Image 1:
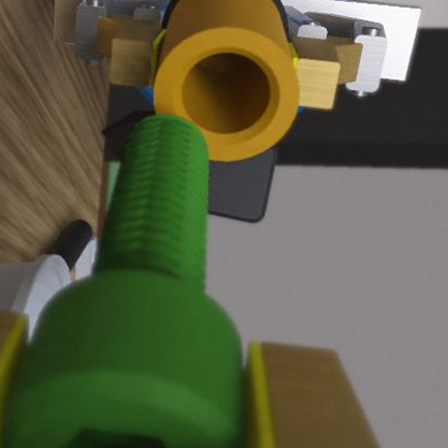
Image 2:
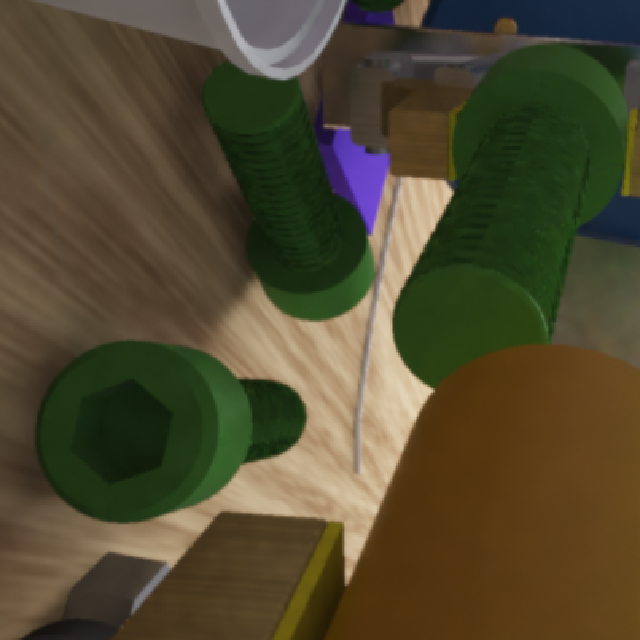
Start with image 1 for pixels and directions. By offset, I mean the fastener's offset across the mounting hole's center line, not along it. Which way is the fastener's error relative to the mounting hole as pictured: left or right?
Left
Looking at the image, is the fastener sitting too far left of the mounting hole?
Yes
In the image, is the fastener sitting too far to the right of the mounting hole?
No
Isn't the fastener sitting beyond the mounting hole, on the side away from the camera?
Yes
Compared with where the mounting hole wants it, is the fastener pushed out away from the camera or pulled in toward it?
Pushed out
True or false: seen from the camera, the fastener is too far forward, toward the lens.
False
